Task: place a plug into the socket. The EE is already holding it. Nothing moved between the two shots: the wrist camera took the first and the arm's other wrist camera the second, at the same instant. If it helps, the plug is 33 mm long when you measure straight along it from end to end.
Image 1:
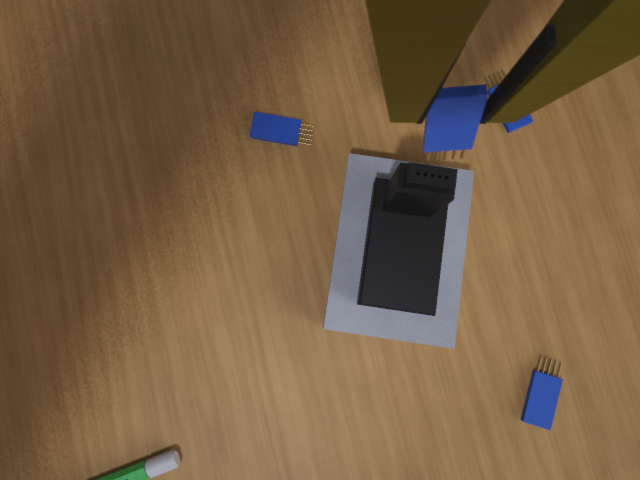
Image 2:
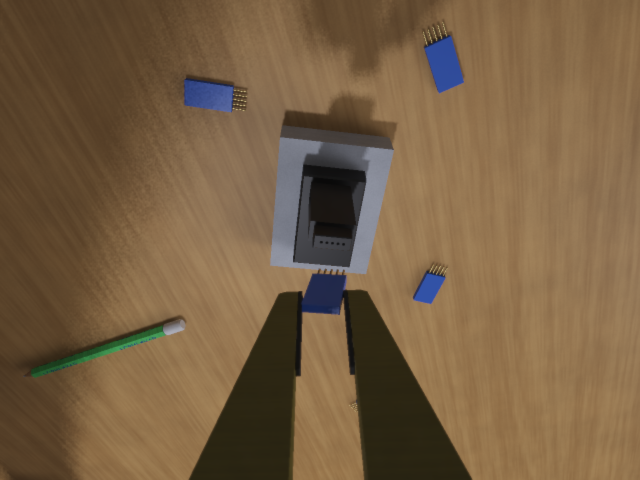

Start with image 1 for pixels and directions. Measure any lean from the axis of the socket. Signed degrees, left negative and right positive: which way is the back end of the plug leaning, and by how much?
-8.6°

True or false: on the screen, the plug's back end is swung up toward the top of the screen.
True

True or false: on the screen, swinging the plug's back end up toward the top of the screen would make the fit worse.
True

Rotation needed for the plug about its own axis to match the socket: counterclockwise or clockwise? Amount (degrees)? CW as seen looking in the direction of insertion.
Clockwise, 8.4 deg

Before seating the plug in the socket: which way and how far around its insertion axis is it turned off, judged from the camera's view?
counterclockwise 8.4°

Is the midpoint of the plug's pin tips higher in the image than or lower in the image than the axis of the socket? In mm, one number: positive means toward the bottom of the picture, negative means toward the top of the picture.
0

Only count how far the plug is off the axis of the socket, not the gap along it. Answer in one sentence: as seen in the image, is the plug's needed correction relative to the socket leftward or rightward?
Its needed correction is rightward.
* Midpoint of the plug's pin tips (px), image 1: [444, 158]
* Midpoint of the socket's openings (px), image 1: [432, 175]
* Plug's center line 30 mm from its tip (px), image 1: [456, 98]
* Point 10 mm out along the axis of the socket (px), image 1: [439, 167]
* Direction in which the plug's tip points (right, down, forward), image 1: [0.15, 0.33, 0.93]
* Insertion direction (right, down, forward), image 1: [0.00, 0.12, 0.99]
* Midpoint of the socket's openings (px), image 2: [332, 243]
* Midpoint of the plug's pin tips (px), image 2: [331, 270]
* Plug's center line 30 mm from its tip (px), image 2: [321, 305]
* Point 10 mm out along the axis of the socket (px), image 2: [333, 256]
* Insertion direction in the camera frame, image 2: [-0.01, -0.56, 0.83]
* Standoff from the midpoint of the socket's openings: 20 mm
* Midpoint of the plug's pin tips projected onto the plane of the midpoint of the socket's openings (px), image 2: [330, 243]
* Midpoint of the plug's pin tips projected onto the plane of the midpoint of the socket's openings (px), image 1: [429, 175]
